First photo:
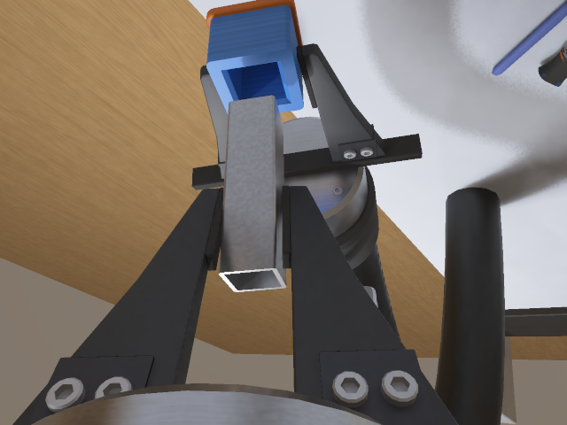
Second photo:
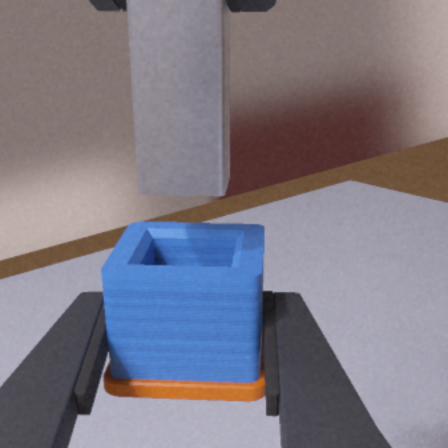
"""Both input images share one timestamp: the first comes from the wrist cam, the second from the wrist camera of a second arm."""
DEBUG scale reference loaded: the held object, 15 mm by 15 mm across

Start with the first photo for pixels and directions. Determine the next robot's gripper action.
It's lined up and straight, so slide it straight in.
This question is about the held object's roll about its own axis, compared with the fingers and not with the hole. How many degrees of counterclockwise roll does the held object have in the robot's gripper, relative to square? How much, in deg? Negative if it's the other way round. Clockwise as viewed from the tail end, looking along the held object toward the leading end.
9
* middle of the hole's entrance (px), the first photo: [257, 87]
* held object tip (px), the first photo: [256, 114]
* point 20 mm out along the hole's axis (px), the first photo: [257, 134]
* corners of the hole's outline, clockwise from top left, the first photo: [226, 73], [277, 64], [286, 100], [240, 107]
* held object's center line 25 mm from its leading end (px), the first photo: [255, 178]
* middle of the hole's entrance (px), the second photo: [189, 246]
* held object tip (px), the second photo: [186, 184]
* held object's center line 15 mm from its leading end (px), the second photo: [183, 97]
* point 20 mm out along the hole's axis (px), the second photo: [186, 138]
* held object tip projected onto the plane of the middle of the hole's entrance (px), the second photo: [188, 246]
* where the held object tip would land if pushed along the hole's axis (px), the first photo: [257, 87]
